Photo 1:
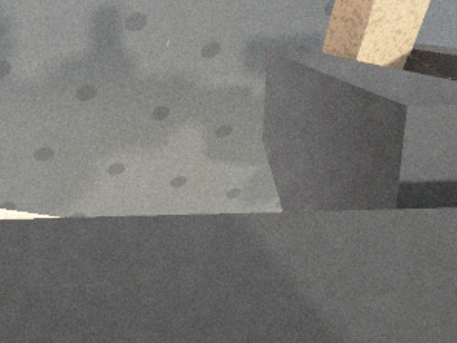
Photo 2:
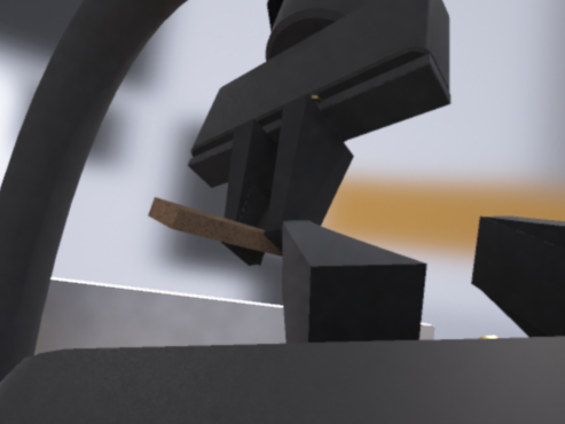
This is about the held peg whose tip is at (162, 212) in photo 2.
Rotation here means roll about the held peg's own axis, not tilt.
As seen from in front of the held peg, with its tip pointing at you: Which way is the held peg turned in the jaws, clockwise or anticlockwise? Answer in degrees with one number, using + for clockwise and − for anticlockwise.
28
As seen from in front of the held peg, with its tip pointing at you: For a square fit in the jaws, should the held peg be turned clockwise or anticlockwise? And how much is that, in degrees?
anticlockwise, 28 deg
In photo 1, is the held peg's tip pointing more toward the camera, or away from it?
away
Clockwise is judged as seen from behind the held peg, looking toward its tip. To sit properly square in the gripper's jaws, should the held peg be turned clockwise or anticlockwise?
clockwise
